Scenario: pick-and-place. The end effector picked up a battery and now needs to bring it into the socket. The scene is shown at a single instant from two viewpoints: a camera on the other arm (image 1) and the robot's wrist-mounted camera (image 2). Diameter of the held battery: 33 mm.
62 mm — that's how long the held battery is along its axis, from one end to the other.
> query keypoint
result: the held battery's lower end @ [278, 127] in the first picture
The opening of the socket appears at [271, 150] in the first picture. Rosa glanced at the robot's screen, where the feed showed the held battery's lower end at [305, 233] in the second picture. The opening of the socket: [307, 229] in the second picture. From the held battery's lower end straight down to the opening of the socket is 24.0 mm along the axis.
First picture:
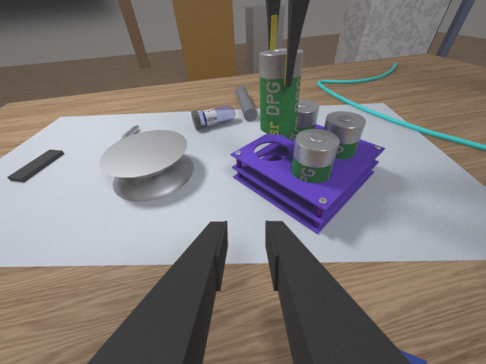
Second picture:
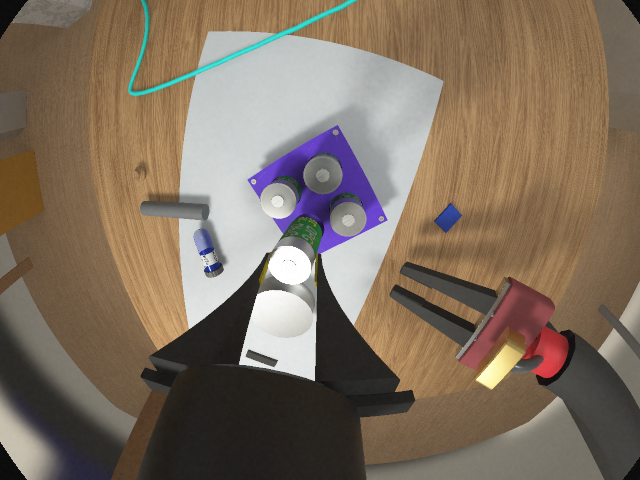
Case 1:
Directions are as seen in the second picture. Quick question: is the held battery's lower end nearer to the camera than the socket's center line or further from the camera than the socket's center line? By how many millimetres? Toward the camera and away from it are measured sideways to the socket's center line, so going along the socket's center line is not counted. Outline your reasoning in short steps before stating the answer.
The second picture: tip at [305, 233], socket at [307, 229]
The first picture: tip at [278, 127], socket at [271, 150]
Let g be the gap along the axis, d the offset away from the second picture's camera, and s the offset to the right in the second picture
s ≈ -1.8 mm
In the second picture it looks 4.4 mm out along the axis: 0.39 g + 0.92 d + 0.01 s = 4.4
In the first picture it looks 21.3 mm out along the axis: 0.83 g - 0.06 d - 0.55 s = 21.3
Solving: g = 24.1 mm, d = -5.4 mm
=> 5.4 mm nearer
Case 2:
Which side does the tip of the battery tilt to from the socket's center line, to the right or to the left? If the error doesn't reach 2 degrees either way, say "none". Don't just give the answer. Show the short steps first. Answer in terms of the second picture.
Tip at [305, 233]
50 mm back along its center line: [292, 258]
If it were straight, that would be at [298, 259]
The difference has a component of 5.7 px to the left
At about 1.31 px/mm, that's 5.7 / 1.31 = 4.4 mm
Its rear end leans asin(4.4 / 50) = 5° that way, so its tip points to the right
=> Right
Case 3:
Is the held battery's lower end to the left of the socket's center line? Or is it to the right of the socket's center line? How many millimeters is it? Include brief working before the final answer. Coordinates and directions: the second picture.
Tip at [305, 233], socket at [307, 229]
Gap along the axis ≈ 24.0 mm
Pushed straight in, it lands at [307, 224]
Its miss has a component of 1.7 px to the left
Scale that way ≈ 0.96 px/mm
Offset = 1.7 / 0.96 = 1.8 mm
=> 1.8 mm left
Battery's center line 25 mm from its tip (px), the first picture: [279, 100]
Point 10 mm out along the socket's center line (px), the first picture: [271, 142]
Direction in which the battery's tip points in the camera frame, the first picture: [0.06, 0.80, 0.60]
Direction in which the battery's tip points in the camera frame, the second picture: [0.12, -0.41, 0.90]
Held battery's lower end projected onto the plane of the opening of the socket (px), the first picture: [276, 149]
